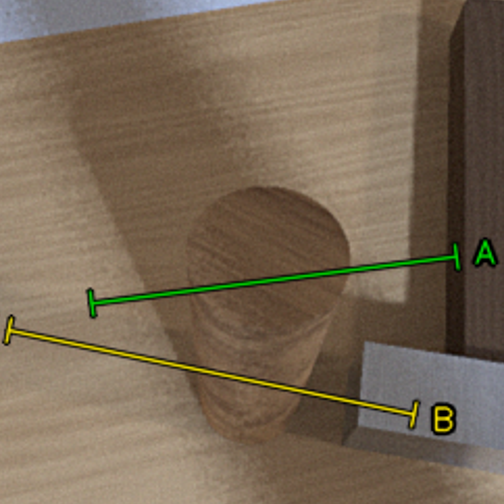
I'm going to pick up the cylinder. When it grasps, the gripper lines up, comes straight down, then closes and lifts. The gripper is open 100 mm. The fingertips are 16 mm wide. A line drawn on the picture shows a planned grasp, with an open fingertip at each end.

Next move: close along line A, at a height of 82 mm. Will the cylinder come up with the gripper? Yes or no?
Yes
